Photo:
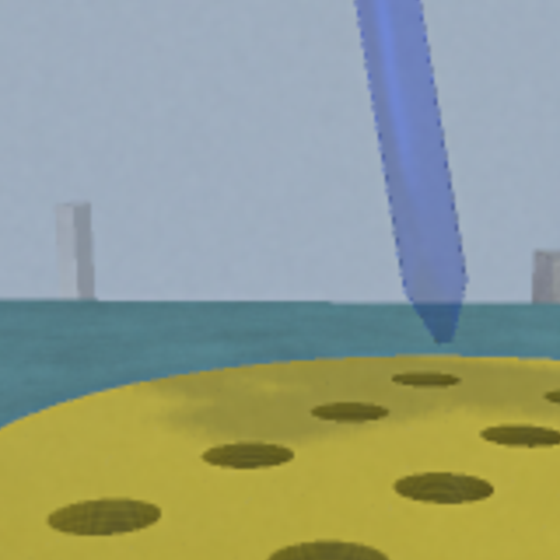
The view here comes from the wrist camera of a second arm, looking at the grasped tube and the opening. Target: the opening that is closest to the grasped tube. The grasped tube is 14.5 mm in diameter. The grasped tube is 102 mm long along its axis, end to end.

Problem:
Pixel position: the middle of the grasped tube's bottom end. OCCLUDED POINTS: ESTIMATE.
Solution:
[445, 342]

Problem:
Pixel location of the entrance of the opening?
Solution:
[426, 379]

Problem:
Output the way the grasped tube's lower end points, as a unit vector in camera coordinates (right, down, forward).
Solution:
[0.17, 0.98, 0.05]

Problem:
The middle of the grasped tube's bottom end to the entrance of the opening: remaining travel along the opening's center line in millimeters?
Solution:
8 mm

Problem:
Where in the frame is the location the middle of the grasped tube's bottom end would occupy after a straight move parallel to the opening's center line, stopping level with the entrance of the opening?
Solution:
[443, 376]

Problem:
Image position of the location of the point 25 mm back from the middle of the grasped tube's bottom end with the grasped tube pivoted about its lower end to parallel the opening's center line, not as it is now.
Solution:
[448, 230]

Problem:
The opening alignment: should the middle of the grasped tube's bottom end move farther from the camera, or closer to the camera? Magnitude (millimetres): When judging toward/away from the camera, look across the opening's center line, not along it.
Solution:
Unclear from this view: probably between 9 mm closer and 8 mm farther. A closer look or another angle would help.

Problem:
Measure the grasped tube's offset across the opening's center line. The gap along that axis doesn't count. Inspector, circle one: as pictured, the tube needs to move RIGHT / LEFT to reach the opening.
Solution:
Left

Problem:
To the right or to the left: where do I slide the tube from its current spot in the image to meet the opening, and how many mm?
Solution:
To the left, 4 mm

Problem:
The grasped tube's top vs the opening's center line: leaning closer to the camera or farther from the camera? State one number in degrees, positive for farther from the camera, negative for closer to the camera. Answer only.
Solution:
+11.6

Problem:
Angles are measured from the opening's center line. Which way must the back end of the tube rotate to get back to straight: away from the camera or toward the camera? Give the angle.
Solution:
Toward the camera, 11.6°
